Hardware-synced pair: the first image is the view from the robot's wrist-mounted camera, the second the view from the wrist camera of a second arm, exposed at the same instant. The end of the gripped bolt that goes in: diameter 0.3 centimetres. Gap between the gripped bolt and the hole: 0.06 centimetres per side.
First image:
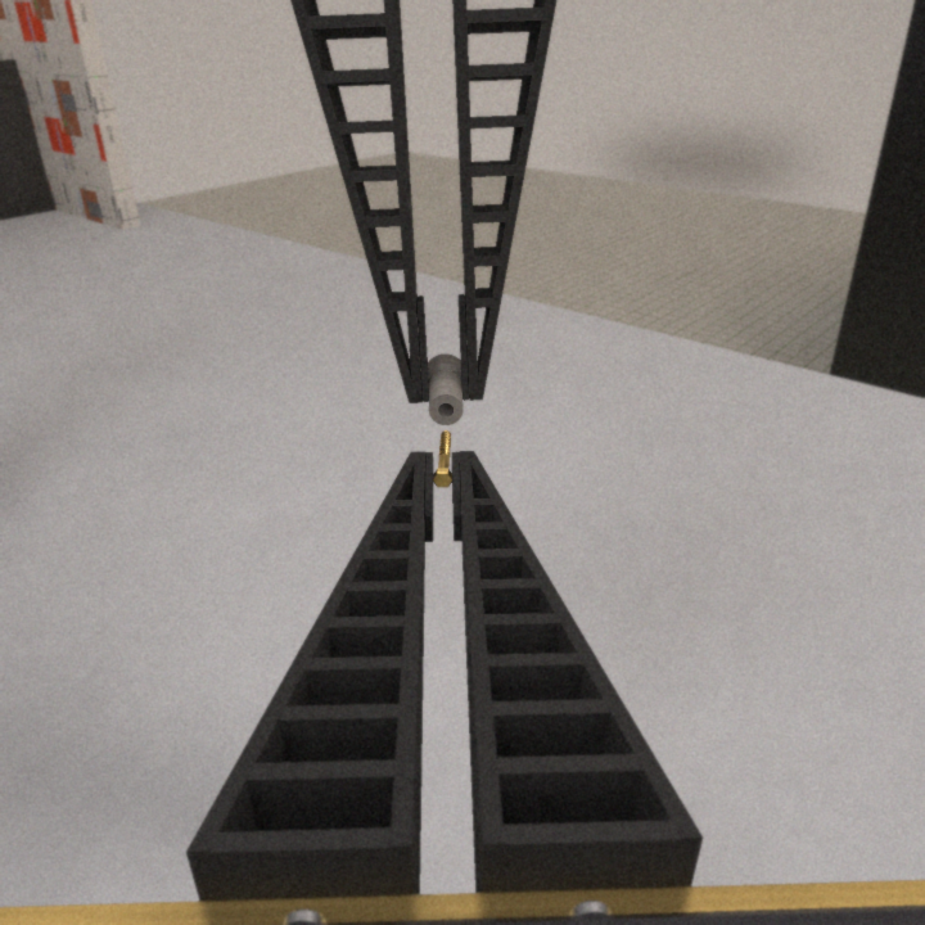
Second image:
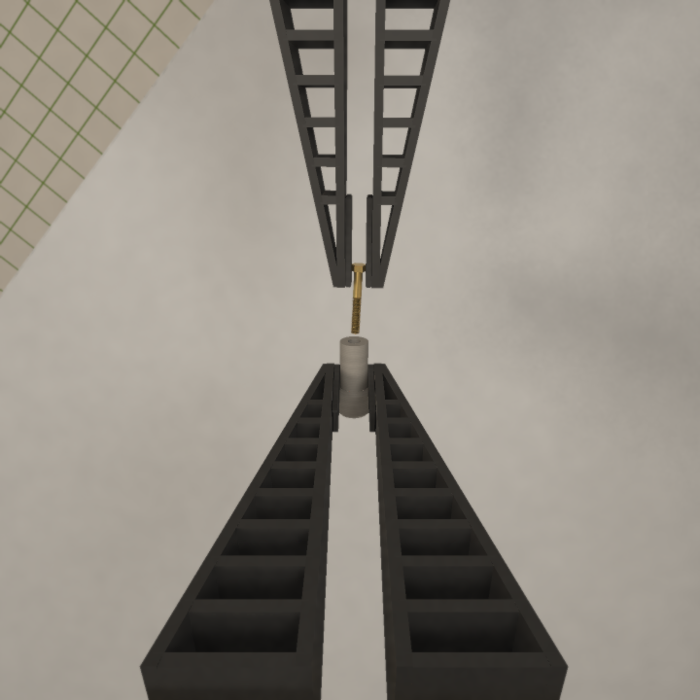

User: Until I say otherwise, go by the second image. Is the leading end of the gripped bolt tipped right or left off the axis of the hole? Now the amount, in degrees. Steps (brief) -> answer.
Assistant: Leading end at [355, 332]
20 mm back along its center line: [358, 275]
If it were straight, that would be at [355, 275]
The difference has a component of 2.8 px right
At about 3.04 px/mm, that's 2.8 / 3.04 = 0.9 mm
Its back end leans asin(0.9 / 20) = 3° that way, so its leading end points left
Answer: left, 3°
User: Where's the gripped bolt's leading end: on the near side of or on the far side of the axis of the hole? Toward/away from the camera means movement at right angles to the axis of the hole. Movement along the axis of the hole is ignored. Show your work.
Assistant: The second image: leading end at [355, 332], hole at [354, 341]
The first image: leading end at [446, 434], hole at [446, 410]
Let g be the gap along the axis, d the offset away from the second image's camera, and s the offset to the right in the second image
s ≈ 0.3 mm
In the second image it looks 2.8 mm out along the axis: 0.94 g + 0.35 d = 2.8
In the first image it looks 6.8 mm out along the axis: 0.45 g + 0.89 d + 0.02 s = 6.8
Solving: g = 0.2 mm, d = 7.5 mm
Answer: far side
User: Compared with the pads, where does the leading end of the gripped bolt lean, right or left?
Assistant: left
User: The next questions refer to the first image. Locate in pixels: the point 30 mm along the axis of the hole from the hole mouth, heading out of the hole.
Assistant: [447, 466]
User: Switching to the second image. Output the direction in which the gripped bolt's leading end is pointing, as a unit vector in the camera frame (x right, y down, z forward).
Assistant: [-0.05, 0.93, 0.36]
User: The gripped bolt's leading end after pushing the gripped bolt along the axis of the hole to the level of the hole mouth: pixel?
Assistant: [355, 333]
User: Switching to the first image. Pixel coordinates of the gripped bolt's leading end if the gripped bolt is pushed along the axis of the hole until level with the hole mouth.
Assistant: [446, 434]
